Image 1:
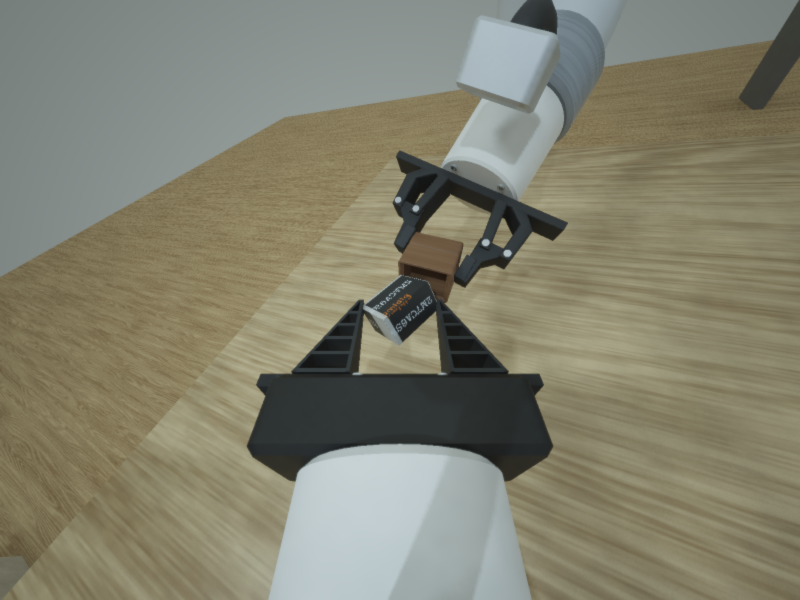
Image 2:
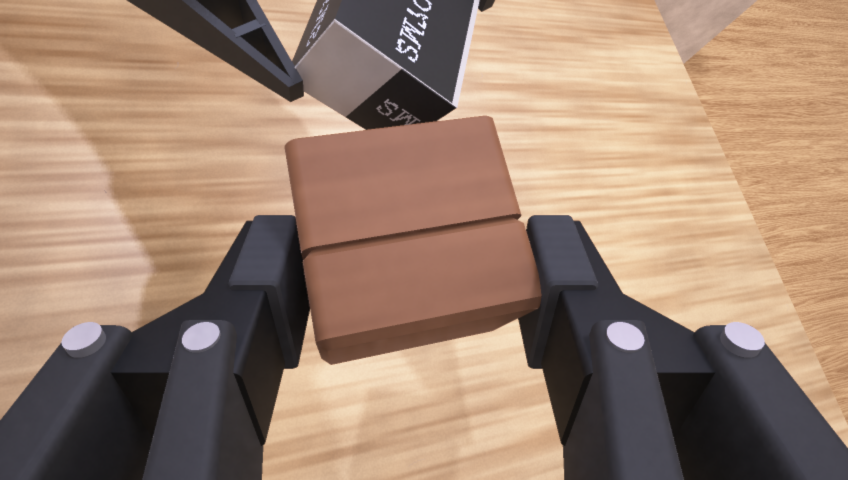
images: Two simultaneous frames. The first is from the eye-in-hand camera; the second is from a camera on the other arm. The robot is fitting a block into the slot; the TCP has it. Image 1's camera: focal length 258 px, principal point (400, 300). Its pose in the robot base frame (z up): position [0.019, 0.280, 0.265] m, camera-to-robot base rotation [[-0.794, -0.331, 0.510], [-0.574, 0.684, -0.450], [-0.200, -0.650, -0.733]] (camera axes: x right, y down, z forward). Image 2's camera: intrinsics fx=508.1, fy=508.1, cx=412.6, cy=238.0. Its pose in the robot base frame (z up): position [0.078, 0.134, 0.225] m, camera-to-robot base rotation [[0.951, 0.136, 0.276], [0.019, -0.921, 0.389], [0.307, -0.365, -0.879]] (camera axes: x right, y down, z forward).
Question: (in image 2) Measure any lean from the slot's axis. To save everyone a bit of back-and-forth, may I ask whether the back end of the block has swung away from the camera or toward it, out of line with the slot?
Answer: Away
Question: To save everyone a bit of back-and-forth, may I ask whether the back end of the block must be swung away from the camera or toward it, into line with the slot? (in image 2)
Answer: Toward
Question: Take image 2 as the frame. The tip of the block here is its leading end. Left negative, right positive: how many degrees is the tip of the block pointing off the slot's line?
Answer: -23°
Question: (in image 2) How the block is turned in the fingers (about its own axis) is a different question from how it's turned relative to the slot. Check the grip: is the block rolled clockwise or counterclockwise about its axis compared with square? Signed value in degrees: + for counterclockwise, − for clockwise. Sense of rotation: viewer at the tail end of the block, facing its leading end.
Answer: 35
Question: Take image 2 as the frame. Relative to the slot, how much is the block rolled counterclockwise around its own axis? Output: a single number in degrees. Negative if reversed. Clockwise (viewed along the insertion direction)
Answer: 30
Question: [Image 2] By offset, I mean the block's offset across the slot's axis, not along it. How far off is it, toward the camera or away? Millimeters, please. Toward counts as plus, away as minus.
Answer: +5.8 mm
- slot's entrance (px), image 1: (423, 282)
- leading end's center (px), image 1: (419, 290)
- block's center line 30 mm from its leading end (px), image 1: (384, 321)
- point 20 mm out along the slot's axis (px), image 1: (413, 305)
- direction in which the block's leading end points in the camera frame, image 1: [0.71, -0.61, 0.35]
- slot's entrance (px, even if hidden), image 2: (386, 165)
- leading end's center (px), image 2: (369, 94)
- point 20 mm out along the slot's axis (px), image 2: (366, 76)
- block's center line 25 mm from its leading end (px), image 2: (397, 3)
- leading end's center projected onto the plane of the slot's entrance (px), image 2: (382, 151)
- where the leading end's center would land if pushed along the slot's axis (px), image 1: (425, 277)
